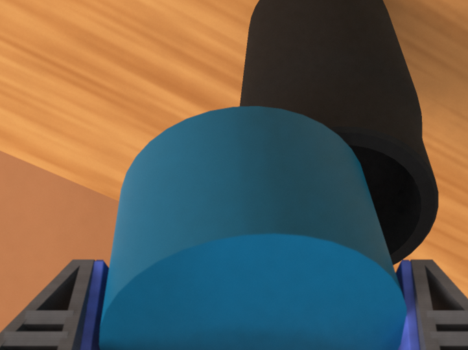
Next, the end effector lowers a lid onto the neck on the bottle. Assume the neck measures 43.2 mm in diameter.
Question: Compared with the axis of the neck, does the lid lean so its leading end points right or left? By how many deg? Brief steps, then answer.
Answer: Leading end at (245, 206)
30 mm back along its center line: (256, 339)
If it were straight, that would be at (235, 333)
The difference has a component of 20.8 px right
At about 6.54 px/mm, that's 20.8 / 6.54 = 3.2 mm
Its tail end leans asin(3.2 / 30) = 6° that way, so its leading end points left
Answer: Left, 6 degrees
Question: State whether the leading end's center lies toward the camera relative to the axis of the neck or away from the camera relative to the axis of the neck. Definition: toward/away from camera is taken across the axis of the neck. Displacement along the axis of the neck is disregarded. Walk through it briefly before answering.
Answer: Leading end at (245, 206), neck at (338, 212)
Gap along the axis ≈ 10.9 mm
Pushed straight on, it lands at (248, 172)
Its miss has a component of 41.8 px toward the camera
Scale that way ≈ 3.7 px/mm
Offset = 41.8 / 3.7 = 11.3 mm
Answer: Toward
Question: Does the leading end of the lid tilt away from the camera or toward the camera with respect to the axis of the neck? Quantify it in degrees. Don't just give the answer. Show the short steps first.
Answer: If it were straight, the lid would be seen about 40° from end-on
It's seen about 43° from end-on
Its tail end leans 43 - 40 = 3° away from the camera, so its leading end points toward the camera
Answer: Toward, 3 degrees
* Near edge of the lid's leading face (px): (237, 105)
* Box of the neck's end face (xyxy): [242, 132, 434, 279]
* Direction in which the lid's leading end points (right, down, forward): [-0.11, -0.61, 0.79]
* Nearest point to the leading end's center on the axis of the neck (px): (342, 247)
